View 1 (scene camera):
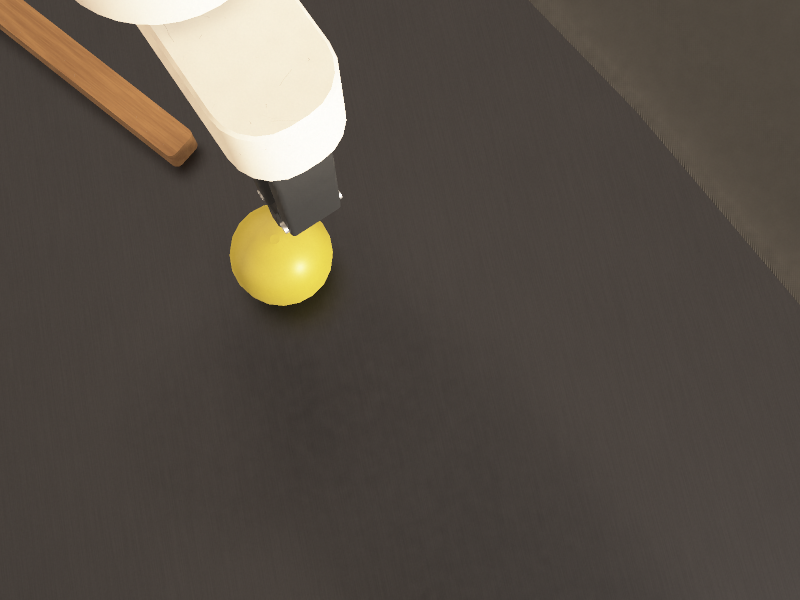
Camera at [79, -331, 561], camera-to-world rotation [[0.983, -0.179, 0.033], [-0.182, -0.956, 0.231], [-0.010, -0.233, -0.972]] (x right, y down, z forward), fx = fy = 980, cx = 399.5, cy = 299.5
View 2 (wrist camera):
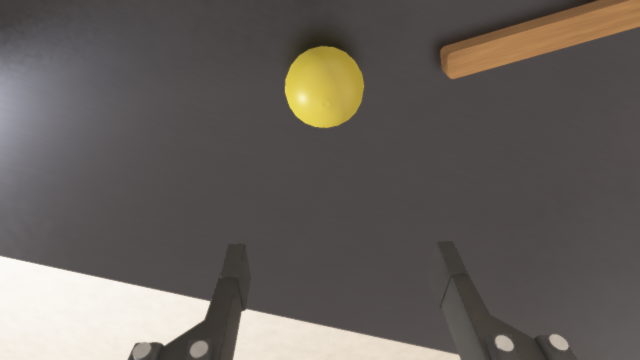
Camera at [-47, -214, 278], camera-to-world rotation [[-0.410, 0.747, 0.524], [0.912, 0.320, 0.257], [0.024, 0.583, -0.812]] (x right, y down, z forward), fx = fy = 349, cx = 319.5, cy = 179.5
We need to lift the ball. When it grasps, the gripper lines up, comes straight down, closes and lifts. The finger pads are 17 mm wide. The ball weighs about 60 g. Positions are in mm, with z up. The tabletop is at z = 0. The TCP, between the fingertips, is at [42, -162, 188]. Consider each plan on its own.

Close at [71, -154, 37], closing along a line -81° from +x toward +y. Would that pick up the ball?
No.

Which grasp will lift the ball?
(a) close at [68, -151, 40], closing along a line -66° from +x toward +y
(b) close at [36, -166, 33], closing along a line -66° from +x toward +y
(b)

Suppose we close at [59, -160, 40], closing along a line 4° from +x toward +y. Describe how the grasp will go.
A finger hits the ball on the way in.

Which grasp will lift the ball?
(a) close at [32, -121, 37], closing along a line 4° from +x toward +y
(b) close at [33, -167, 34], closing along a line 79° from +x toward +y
(b)
